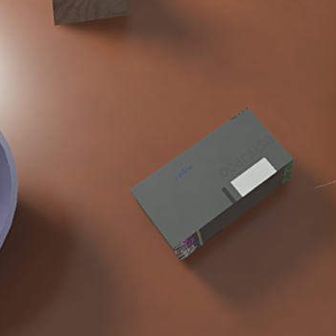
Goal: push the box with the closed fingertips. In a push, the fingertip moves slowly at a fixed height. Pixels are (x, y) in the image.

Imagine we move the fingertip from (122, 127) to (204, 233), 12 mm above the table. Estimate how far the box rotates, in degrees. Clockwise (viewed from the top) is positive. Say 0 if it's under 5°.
-49
